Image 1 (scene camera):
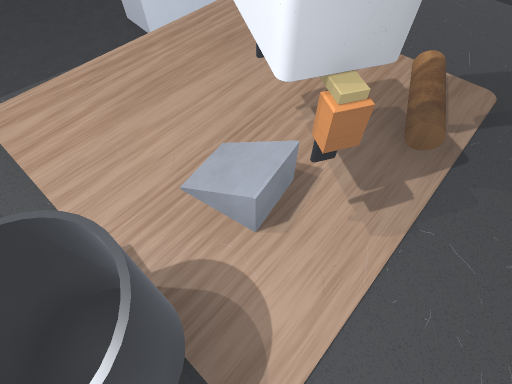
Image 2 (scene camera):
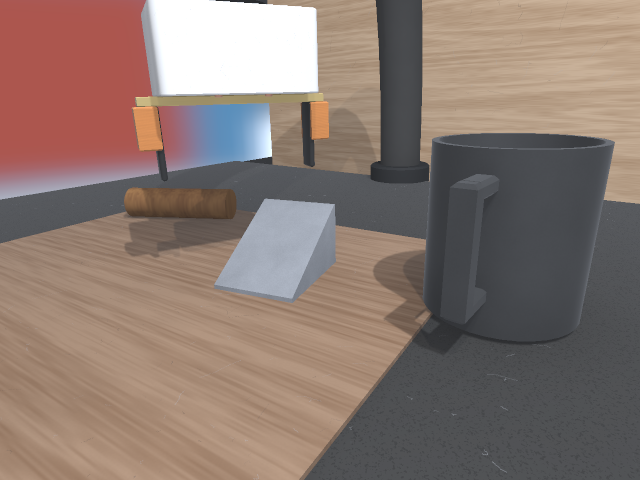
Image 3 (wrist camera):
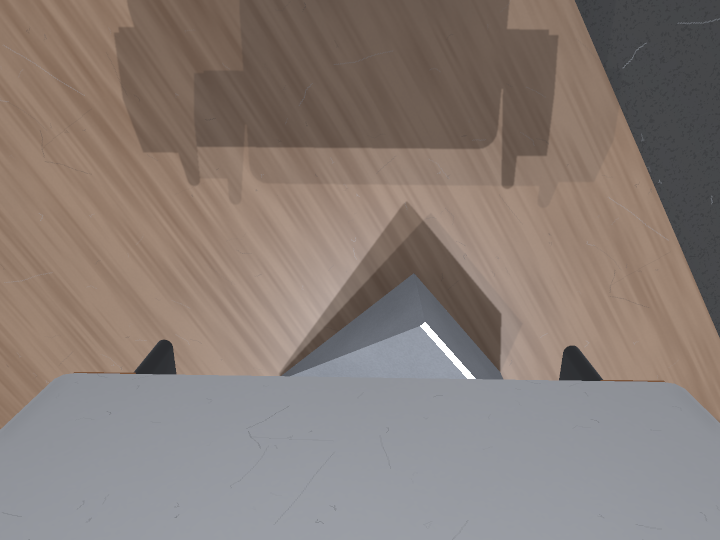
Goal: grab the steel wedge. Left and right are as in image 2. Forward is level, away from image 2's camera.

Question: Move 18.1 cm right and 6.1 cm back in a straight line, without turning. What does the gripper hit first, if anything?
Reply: The mug
